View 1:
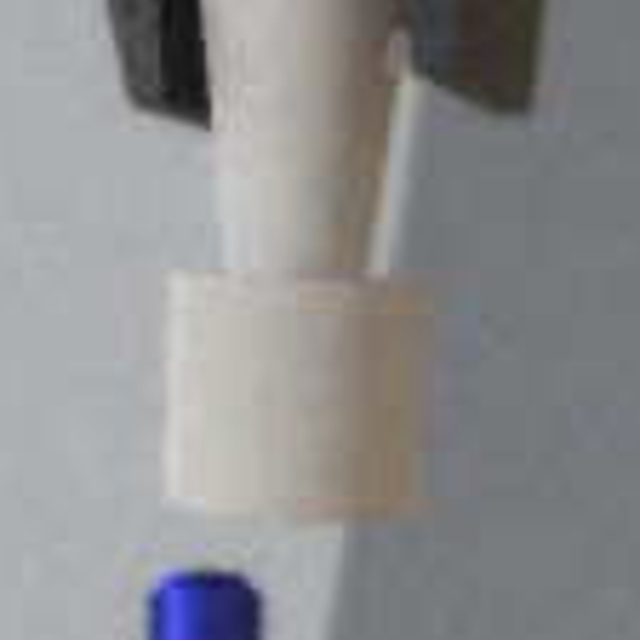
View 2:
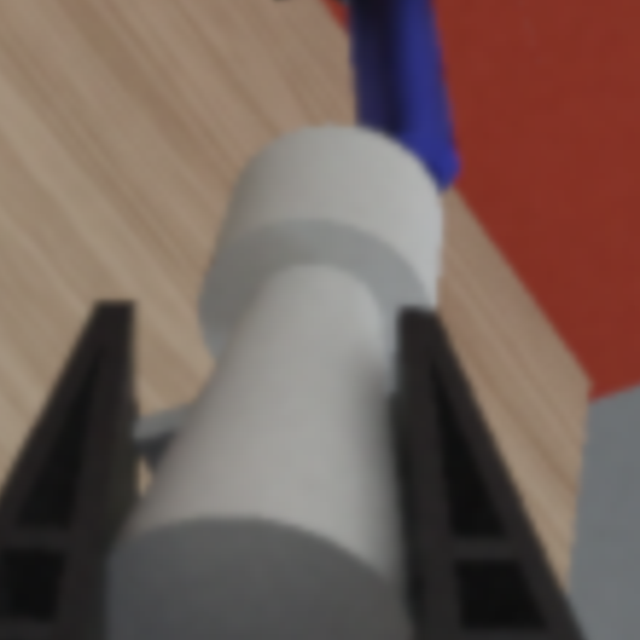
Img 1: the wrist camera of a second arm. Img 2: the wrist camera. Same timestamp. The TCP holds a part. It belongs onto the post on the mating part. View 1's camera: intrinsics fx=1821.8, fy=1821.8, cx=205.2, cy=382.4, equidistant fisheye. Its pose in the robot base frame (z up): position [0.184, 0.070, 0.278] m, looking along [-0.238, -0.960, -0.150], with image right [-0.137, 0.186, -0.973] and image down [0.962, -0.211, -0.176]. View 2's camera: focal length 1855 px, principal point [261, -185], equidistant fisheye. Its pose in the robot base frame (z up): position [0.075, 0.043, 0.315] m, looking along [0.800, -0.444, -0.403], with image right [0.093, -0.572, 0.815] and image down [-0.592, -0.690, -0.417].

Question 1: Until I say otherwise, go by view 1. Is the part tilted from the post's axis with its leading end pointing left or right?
Left
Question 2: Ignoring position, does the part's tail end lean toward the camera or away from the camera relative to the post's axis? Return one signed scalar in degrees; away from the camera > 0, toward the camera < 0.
-18
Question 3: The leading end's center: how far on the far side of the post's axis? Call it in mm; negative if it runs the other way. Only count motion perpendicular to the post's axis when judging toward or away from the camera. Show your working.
View 1: leading end at [290, 503], post at [205, 574]
View 2: leading end at [335, 218], post at [411, 181]
Let g be the gap along the axis, d the offset away from view 1's camera, and s the offset to the right in view 1
s ≈ 5.3 mm
In view 1 it looks 4.4 mm out along the axis: 0.99 g - 0.11 d = 4.4
In view 2 it looks 2.1 mm out along the axis: 0.69 g + 0.7 d + 0.19 s = 2.1
Solving: g = 4.2 mm, d = -2.5 mm
So: -2.5
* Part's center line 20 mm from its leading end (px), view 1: [300, 180]
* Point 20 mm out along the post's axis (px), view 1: [205, 269]
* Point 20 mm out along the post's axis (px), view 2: [436, 383]
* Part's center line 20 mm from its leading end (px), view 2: [304, 367]
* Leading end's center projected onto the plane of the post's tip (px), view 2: [332, 180]
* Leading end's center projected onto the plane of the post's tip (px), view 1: [290, 569]
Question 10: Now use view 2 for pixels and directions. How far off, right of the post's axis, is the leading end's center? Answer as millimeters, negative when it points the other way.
-5.8
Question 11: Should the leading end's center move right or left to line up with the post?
Right
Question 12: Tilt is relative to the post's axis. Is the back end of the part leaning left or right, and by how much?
Left, 7°
